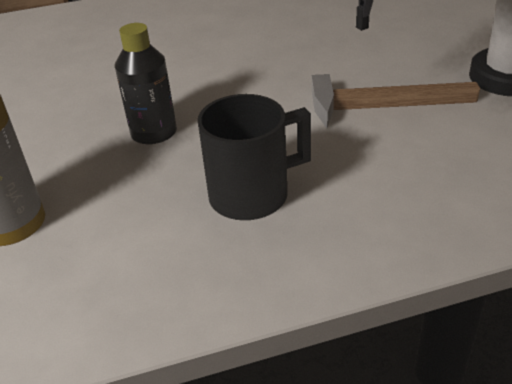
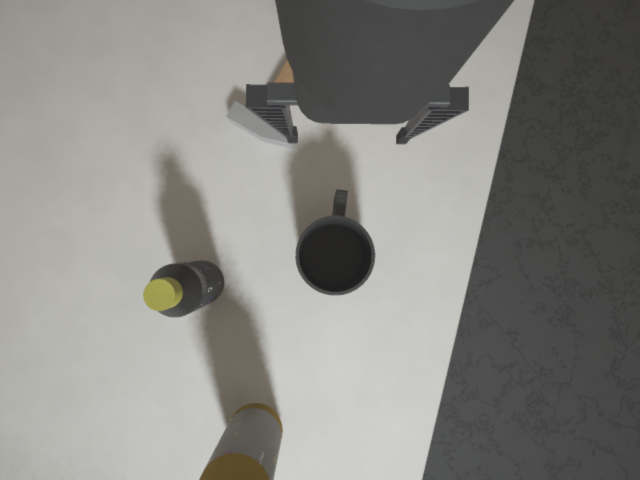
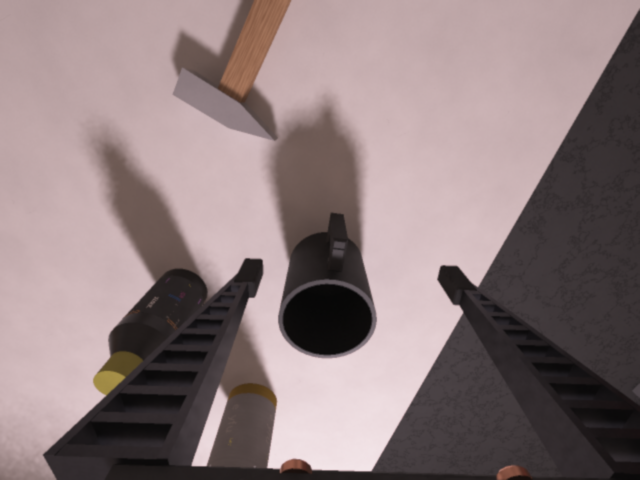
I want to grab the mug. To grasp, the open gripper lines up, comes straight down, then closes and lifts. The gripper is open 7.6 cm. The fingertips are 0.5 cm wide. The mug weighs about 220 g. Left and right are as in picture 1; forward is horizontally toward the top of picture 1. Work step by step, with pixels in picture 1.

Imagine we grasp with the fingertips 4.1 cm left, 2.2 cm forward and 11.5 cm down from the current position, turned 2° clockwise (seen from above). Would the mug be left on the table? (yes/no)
Open fingertips: [268, 96] and [306, 131]
Their height above the table: 5.0 cm
Way in: a finger hits the mug at [305, 108].
Answer: yes
